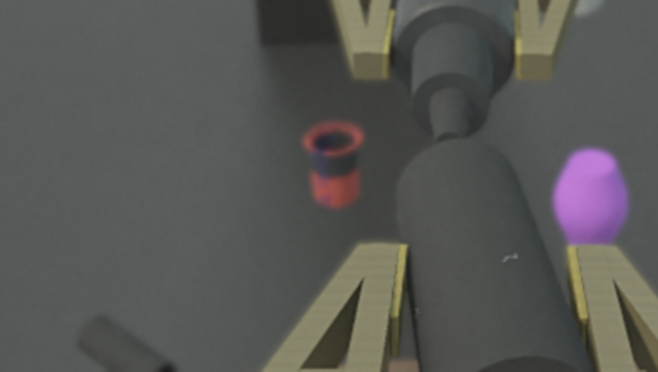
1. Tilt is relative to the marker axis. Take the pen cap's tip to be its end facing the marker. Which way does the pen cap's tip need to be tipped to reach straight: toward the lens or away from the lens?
Toward the lens, by 10°.
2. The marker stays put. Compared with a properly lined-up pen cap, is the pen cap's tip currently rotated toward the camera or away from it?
The tip is rotated 10° away from the camera.
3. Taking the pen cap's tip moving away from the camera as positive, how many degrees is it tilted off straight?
10°
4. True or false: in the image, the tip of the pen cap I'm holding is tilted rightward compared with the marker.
False
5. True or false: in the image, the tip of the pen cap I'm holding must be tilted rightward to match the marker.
True
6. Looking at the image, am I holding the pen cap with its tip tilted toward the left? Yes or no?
Yes
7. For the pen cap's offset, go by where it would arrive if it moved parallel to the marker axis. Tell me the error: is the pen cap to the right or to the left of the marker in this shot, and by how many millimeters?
To the right, 1.5 millimeters
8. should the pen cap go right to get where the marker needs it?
no
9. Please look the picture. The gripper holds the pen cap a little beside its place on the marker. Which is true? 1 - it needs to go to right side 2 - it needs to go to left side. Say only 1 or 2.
2
